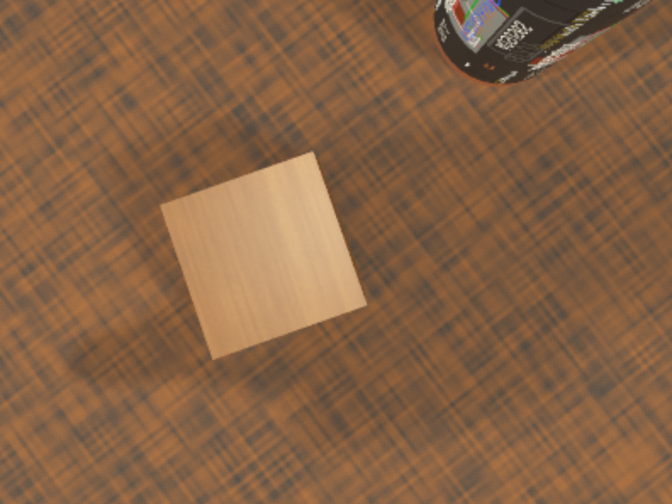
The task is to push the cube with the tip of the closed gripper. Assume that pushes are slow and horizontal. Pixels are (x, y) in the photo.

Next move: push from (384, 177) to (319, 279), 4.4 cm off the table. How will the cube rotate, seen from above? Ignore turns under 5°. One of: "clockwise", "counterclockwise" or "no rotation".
clockwise
